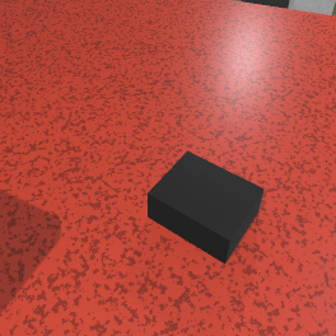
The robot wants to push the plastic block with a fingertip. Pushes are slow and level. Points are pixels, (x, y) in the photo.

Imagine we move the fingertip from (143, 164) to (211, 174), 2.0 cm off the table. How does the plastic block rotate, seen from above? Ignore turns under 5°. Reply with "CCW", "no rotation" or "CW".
CW
